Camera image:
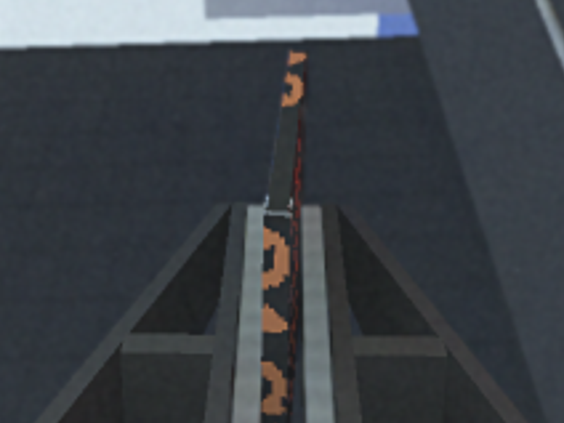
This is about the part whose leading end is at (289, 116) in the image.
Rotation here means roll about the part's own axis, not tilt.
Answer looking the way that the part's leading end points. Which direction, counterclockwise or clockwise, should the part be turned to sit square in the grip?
clockwise
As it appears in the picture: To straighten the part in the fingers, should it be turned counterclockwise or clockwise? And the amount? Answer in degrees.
4.8 deg counterclockwise
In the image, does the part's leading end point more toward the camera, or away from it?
toward
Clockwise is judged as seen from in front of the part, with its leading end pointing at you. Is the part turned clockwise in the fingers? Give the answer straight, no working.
yes
